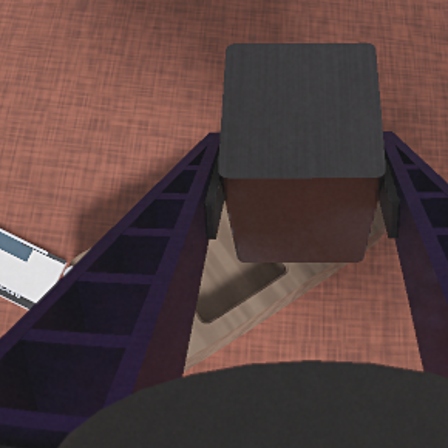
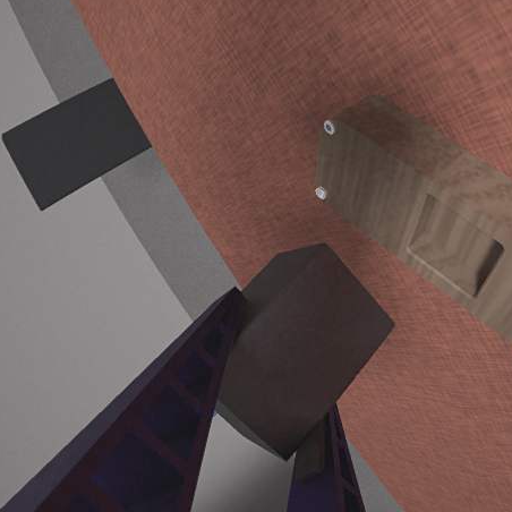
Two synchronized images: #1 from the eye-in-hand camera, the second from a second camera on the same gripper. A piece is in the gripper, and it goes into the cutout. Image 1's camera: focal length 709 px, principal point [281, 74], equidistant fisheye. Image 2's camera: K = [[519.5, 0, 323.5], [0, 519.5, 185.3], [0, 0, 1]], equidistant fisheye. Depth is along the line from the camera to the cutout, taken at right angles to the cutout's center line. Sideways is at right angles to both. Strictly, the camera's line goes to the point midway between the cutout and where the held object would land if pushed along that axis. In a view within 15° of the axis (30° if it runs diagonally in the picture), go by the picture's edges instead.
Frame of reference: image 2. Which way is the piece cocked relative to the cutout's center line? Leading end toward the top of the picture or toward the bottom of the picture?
up
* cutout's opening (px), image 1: [218, 255]
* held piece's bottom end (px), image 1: [300, 204]
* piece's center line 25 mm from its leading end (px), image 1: [301, 164]
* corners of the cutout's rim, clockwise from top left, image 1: [149, 240], [231, 192], [288, 269], [204, 323]
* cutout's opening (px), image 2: [451, 249]
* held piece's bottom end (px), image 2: [332, 288]
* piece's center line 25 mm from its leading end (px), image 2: [283, 344]
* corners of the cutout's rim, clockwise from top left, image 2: [426, 193], [503, 248], [473, 299], [406, 250]
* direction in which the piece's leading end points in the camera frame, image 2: [0.61, -0.61, 0.51]
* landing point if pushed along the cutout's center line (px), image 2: [427, 204]
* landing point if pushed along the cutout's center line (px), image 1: [277, 262]
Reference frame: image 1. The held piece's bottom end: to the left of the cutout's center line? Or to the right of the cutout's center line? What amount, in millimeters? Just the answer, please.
right, 20.5 mm
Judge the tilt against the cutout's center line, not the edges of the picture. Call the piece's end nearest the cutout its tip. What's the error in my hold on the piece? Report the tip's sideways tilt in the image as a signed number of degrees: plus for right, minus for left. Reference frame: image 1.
8.8°
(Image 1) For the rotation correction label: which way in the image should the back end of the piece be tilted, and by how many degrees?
Right, 8.8°
